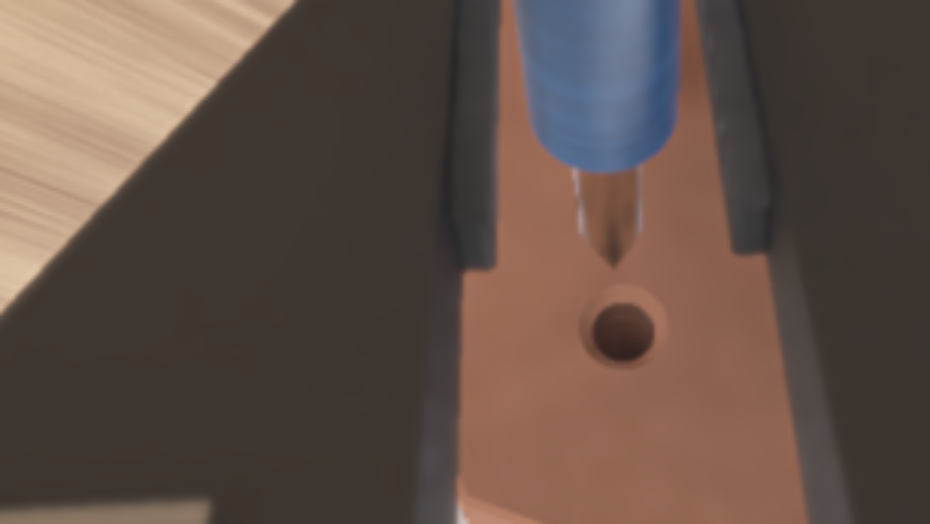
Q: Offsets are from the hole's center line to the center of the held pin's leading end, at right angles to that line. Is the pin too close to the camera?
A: No.
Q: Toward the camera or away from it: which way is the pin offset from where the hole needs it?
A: Away
